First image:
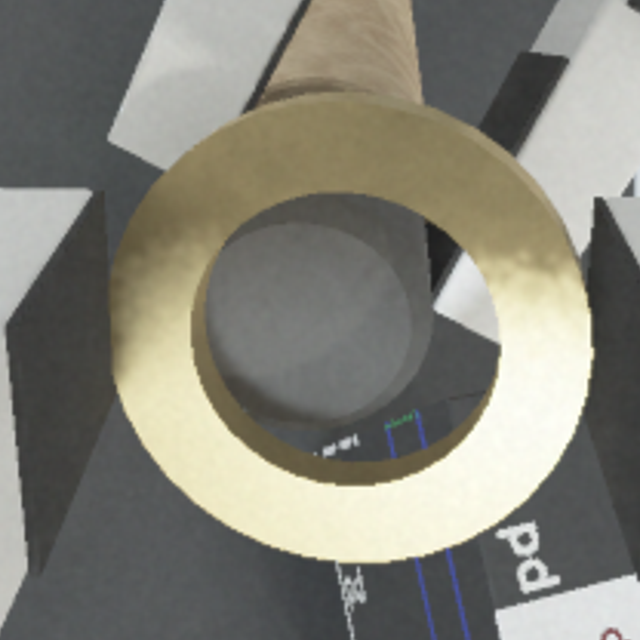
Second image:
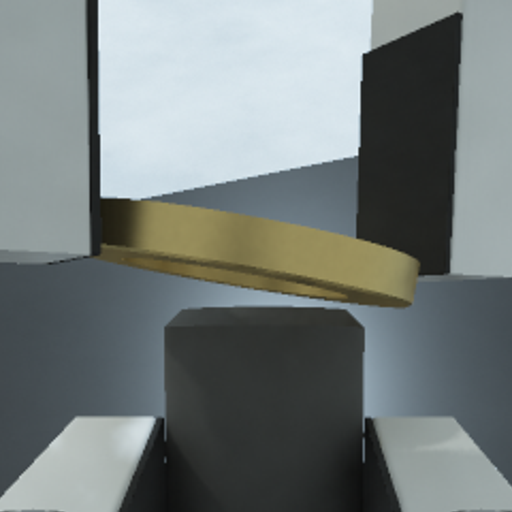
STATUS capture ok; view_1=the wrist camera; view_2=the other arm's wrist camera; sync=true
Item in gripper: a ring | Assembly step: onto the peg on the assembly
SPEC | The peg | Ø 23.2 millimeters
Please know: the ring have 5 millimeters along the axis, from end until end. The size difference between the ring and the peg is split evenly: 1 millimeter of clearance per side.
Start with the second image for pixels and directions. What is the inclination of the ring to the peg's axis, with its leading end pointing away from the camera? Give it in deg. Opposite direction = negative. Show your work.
Leading end at [236, 278]
10 mm back along its center line: [250, 186]
If it were straight, that would be at [235, 185]
The difference has a component of 0.4 px nearer to the camera
At about 1.69 px/mm, that's 0.4 / 1.69 = 0.2 mm
Its rear end leans asin(0.2 / 10) = 1° that way, so its leading end points further from the camera
Answer: 1

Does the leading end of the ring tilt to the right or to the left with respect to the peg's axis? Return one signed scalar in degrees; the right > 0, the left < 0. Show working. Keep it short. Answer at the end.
Leading end at [236, 278]
10 mm back along its center line: [250, 186]
If it were straight, that would be at [235, 185]
The difference has a component of 14.8 px to the right
At about 9.14 px/mm, that's 14.8 / 9.14 = 1.6 mm
Its rear end leans asin(1.6 / 10) = 9° that way, so its leading end points to the left
Answer: -9

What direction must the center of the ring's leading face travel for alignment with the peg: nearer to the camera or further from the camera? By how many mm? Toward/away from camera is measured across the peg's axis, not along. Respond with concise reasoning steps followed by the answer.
The second image: leading end at [236, 278], peg at [264, 310]
The first image: leading end at [352, 325], peg at [300, 326]
Let g be the gap along the axis, d the offset away from the second image's camera, and s the offset to the right in the second image
s ≈ -3.2 mm
In the second image it looks 3.5 mm out along the axis: 1.0 g - 0.05 d = 3.5
In the first image it looks -0.6 mm out along the axis: 0.44 g + 0.84 d - 0.31 s = -0.6
Solving: g = 3.3 mm, d = -3.6 mm
Answer: 3.6 mm further

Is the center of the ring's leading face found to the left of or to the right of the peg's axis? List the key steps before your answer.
Leading end at [236, 278], peg at [264, 310]
Gap along the axis ≈ 3.3 mm
Pushed straight on, it lands at [236, 309]
Its miss has a component of 28.1 px to the left
Scale that way ≈ 8.81 px/mm
Offset = 28.1 / 8.81 = 3.2 mm
Answer: Left

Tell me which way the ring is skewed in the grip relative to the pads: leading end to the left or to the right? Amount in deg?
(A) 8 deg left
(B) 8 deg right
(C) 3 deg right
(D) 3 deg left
A
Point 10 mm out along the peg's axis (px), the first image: [293, 381]
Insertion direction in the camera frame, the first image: [-0.01, -0.40, 0.92]
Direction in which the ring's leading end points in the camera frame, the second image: [-0.16, 0.98, 0.15]
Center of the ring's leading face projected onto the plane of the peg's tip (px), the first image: [352, 308]

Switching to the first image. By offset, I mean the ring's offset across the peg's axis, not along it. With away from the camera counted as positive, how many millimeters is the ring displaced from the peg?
-2.1 mm

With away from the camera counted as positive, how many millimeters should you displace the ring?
2.1 mm

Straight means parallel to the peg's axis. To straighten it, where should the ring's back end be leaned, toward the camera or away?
It should be leaned away from the camera.
